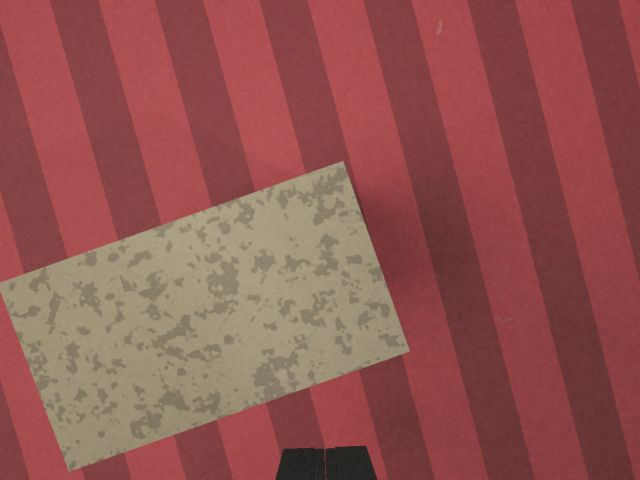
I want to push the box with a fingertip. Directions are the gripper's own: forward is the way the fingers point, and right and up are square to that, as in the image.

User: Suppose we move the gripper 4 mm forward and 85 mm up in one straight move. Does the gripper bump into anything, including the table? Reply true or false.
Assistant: true

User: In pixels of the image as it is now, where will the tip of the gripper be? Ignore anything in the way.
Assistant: (312, 84)

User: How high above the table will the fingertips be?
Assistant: 53 mm

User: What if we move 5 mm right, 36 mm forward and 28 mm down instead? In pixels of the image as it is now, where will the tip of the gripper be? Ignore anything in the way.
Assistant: (341, 475)
